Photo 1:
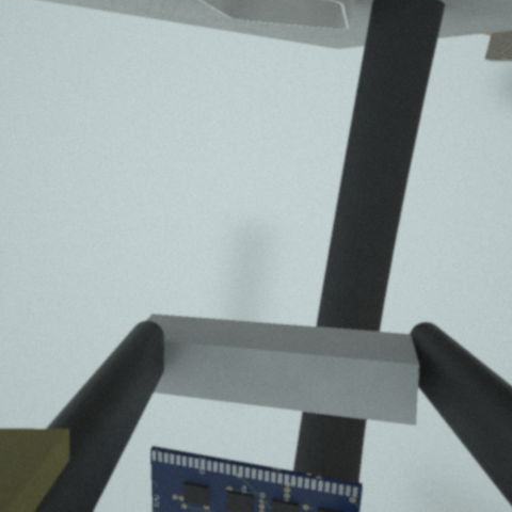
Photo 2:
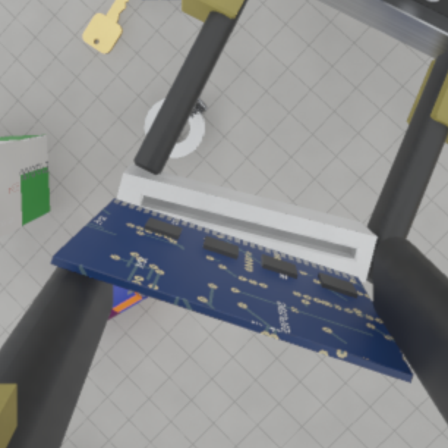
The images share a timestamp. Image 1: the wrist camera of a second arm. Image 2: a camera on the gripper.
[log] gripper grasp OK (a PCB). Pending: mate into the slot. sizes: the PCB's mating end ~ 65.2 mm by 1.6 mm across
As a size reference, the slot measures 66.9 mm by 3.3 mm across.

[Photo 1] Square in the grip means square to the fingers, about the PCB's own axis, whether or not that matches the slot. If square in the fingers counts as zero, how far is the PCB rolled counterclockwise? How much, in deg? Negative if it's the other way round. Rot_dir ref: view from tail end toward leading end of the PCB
-17
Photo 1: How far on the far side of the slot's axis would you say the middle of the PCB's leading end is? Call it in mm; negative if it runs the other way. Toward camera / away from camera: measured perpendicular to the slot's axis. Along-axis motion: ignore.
-0.5
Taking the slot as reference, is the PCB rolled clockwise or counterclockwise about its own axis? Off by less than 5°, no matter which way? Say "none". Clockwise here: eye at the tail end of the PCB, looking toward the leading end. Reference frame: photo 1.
none
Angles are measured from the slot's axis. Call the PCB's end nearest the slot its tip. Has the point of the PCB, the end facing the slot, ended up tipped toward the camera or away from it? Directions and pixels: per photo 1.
Toward the camera
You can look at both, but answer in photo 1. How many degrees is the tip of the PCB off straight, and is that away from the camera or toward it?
2°, toward the camera
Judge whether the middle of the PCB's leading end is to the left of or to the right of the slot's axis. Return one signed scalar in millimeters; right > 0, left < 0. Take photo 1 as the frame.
-7.2
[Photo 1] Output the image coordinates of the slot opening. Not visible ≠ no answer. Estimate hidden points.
[273, 390]
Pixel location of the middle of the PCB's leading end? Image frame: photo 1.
[252, 465]
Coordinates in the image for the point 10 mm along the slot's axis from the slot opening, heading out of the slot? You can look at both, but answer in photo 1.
[274, 420]
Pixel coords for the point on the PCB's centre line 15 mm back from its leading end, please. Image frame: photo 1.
[251, 504]
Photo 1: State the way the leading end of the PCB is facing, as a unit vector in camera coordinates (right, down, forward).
[0.03, -0.97, -0.23]
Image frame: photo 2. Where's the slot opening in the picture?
[249, 228]
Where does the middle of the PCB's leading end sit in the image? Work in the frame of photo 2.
[234, 239]
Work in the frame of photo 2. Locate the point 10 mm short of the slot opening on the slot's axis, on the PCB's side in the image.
[252, 237]
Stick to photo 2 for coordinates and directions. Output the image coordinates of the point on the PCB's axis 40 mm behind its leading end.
[230, 304]
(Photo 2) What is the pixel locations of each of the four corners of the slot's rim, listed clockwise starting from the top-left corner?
[142, 195], [357, 249], [354, 260], [140, 206]
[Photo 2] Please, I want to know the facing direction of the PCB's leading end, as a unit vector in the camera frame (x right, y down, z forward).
[0.04, 0.00, 1.00]
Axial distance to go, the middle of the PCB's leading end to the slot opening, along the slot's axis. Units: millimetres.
24.8 mm
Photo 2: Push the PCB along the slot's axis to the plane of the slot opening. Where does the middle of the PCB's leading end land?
[229, 215]
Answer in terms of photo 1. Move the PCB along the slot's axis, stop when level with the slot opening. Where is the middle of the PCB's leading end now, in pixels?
[249, 393]
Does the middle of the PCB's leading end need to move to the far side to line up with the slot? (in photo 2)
Yes
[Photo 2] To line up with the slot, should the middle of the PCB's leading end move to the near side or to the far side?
Far side
